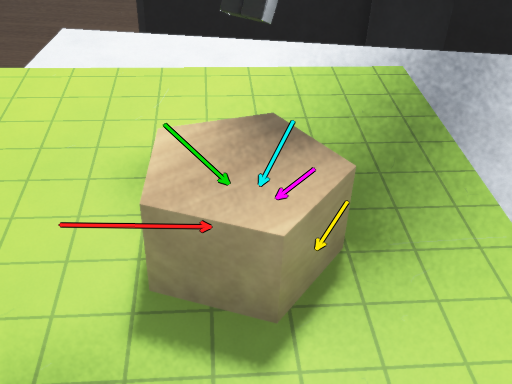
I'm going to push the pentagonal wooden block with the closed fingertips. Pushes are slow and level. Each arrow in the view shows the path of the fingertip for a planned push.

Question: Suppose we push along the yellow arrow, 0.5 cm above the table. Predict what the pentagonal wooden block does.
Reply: It slides, and turns clockwise by about 20° (seen from above).
